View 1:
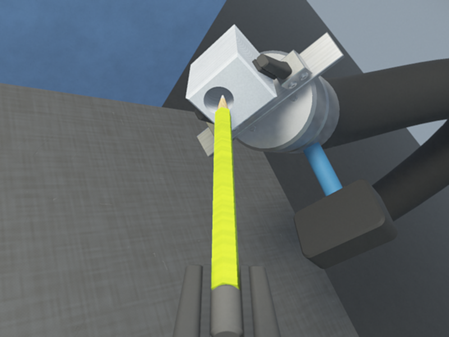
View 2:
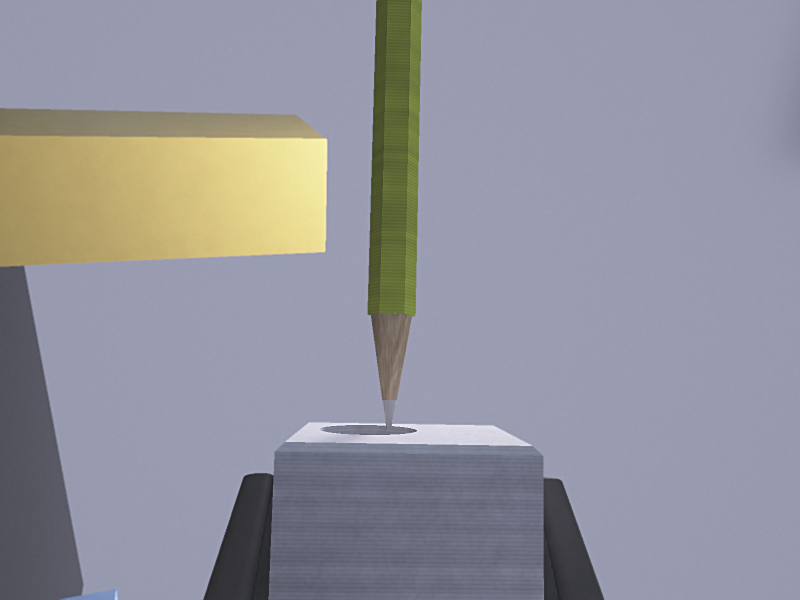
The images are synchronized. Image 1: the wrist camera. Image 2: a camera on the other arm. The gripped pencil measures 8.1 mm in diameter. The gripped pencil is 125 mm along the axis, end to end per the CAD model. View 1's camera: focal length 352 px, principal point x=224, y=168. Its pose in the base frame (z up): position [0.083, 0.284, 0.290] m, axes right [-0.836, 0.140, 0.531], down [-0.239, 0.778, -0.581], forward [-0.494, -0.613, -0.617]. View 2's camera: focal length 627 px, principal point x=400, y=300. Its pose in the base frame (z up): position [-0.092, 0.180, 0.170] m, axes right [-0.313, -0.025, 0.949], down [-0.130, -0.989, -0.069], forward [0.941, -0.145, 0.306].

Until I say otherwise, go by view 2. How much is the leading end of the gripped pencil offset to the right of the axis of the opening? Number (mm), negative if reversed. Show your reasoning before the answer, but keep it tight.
Leading end at x=388, y=428, opening at x=368, y=429
Gap along the axis ≈ 0.2 mm
Pushed straight in, it lands at x=388, y=429
Its miss has a component of 20.6 px to the right
Scale that way ≈ 6.11 px/mm
Offset = 20.6 / 6.11 = 3.4 mm
Answer: +3.4

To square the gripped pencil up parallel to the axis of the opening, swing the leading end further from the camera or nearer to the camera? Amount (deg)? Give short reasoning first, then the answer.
If it were straight, the gripped pencil would be seen about 84° from end-on
It's seen about 85° from end-on
Its back end leans 85 - 84 = 1° further from the camera, so its leading end points nearer to the camera
Answer: Further, 1°
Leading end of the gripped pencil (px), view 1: x=222, y=95
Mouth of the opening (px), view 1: x=218, y=100
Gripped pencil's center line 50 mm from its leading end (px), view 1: x=223, y=153
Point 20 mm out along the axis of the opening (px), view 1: x=218, y=120
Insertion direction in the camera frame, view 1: [-0.01, -0.63, 0.78]
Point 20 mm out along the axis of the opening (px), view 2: x=371, y=307
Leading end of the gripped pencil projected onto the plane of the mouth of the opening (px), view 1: x=222, y=95
